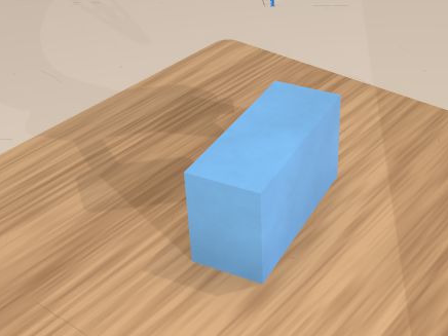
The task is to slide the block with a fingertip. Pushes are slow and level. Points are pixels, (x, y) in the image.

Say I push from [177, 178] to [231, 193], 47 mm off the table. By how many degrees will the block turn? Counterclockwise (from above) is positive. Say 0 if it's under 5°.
19

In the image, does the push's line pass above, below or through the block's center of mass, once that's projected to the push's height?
Below it

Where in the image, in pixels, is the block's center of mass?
[269, 174]
